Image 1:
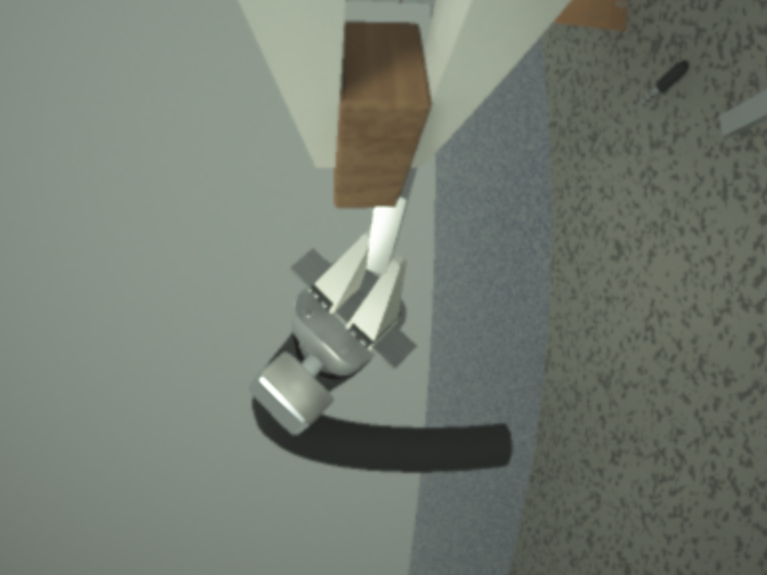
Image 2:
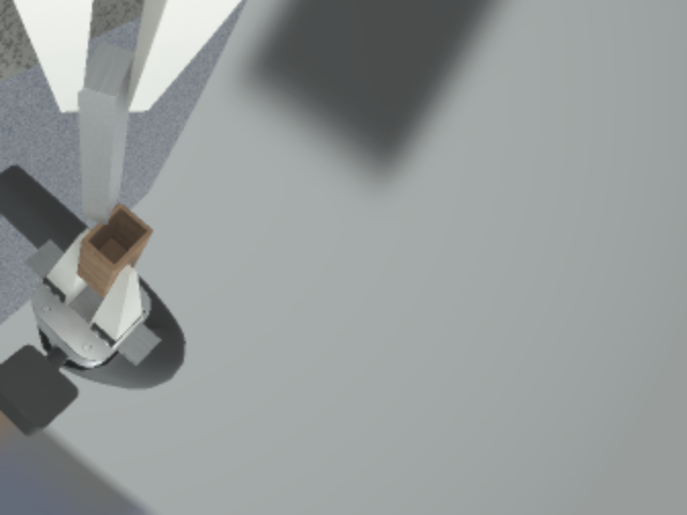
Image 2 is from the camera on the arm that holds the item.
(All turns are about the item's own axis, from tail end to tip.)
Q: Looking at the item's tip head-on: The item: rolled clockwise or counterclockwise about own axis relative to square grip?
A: Counterclockwise

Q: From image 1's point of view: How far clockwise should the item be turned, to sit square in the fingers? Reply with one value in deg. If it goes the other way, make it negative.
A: 24
